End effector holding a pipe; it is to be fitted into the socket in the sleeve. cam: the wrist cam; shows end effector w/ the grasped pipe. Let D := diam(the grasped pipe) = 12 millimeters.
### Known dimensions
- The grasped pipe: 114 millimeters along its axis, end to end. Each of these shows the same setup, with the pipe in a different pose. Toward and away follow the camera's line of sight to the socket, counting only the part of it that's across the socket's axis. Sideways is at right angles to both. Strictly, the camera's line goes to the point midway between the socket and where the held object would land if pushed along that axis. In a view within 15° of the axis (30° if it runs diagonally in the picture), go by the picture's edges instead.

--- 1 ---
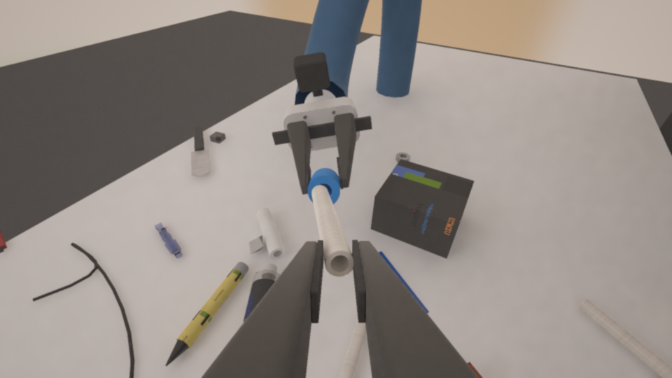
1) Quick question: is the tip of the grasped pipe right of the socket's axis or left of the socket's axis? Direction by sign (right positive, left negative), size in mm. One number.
-1.8
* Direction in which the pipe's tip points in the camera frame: [-0.12, -0.24, 0.96]

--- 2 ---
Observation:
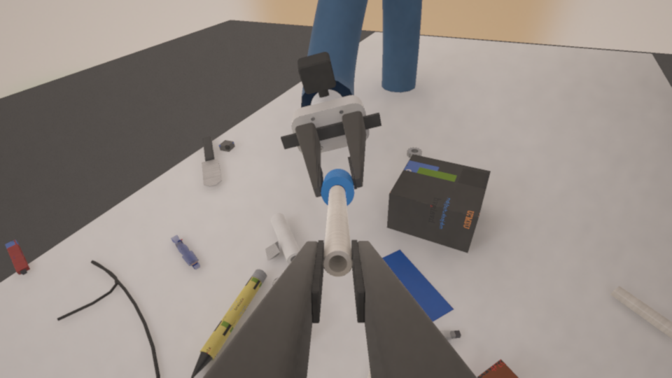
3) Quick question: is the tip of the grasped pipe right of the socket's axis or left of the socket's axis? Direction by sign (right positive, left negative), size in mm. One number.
0.0
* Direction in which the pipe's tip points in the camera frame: [0.00, -0.23, 0.97]

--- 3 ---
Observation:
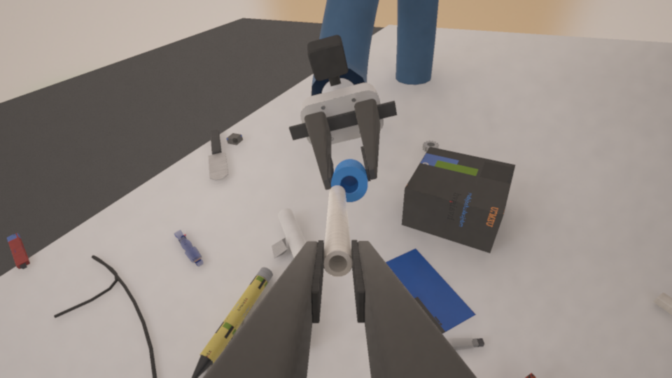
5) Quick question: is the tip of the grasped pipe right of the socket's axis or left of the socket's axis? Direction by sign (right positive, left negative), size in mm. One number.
-8.9
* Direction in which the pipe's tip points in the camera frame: [0.00, -0.23, 0.97]

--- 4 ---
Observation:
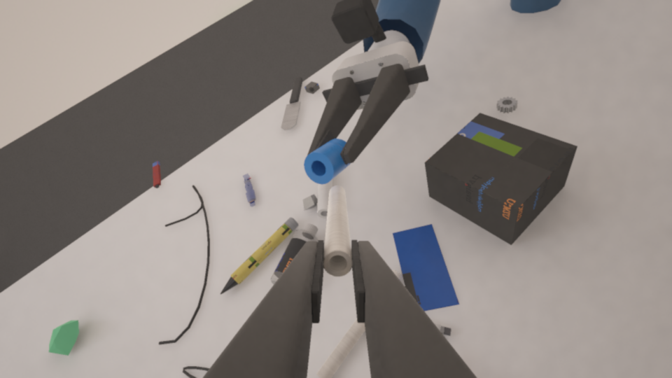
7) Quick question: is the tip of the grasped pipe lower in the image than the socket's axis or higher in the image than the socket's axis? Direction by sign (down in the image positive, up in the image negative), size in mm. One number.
+23.7
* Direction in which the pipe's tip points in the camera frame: [0.00, -0.23, 0.97]

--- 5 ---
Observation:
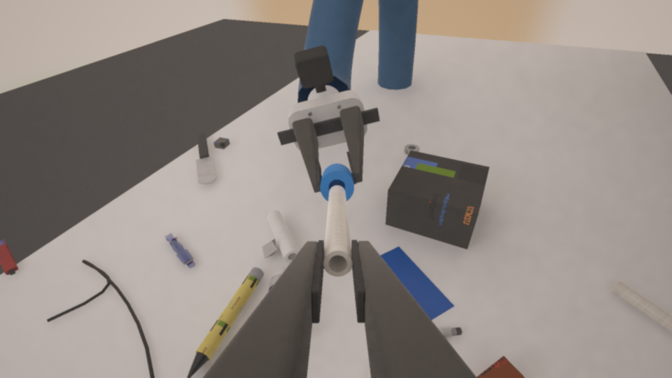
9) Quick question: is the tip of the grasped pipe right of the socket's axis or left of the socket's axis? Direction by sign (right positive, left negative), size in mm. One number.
0.0
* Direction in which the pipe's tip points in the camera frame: [0.00, -0.23, 0.97]
